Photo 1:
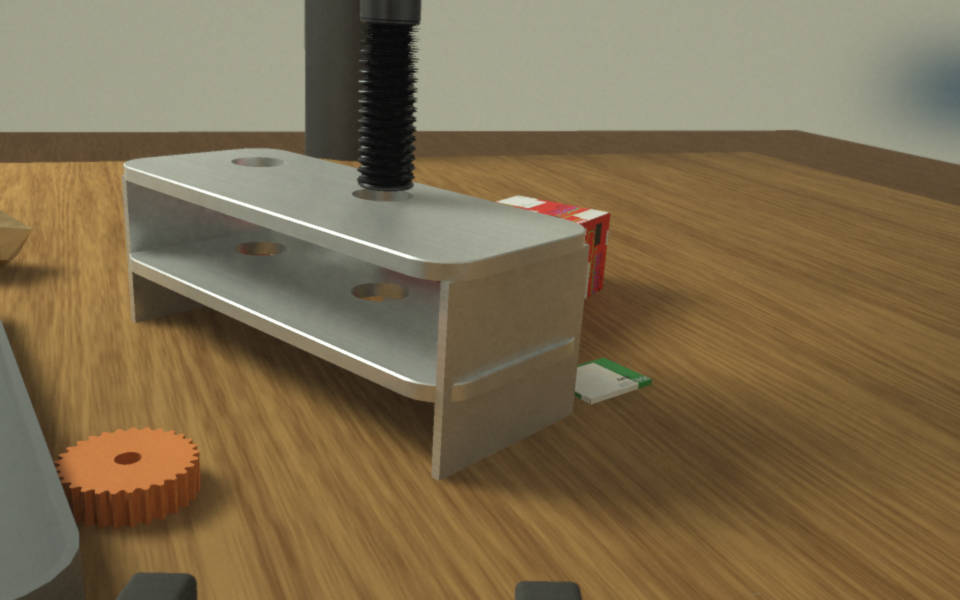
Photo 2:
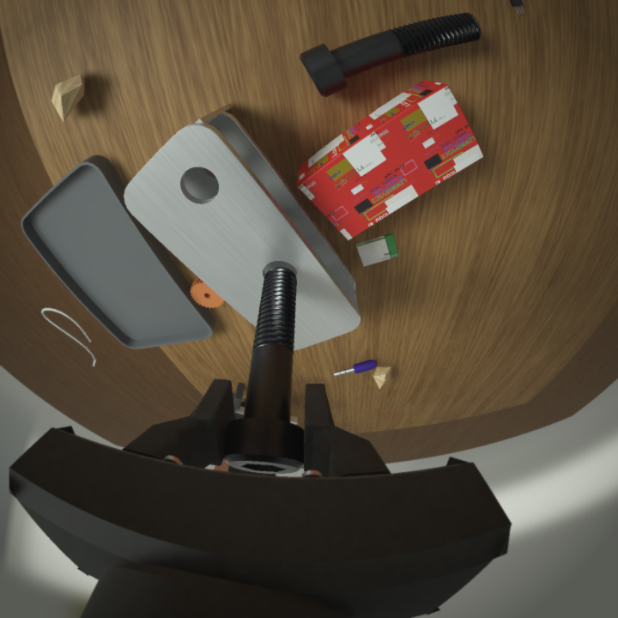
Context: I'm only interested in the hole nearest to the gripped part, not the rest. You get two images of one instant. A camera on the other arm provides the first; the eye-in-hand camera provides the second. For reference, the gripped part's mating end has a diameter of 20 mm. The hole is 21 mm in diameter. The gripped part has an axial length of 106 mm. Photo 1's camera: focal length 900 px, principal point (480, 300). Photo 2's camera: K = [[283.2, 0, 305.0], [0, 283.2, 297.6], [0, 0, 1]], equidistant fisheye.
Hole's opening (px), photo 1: (382, 194)
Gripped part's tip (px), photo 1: (385, 185)
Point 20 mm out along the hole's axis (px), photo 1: (384, 135)
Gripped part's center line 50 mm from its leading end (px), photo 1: (390, 32)
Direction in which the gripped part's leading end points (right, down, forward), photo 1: [-0.06, 0.95, 0.31]
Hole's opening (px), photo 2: (279, 274)
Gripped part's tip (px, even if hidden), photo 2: (280, 278)
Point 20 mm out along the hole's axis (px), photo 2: (276, 298)
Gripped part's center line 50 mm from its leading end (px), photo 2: (273, 349)
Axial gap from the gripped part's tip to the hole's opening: 3.2 mm
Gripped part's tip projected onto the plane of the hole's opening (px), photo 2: (281, 275)
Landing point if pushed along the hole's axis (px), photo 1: (385, 195)

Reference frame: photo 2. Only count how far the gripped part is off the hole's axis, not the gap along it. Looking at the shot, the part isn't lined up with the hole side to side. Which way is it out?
Right

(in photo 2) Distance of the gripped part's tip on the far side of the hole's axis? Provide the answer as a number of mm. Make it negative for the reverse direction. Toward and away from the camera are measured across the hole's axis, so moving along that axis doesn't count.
0.5

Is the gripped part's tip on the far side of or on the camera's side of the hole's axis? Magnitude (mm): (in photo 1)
Camera's side, 0.4 mm
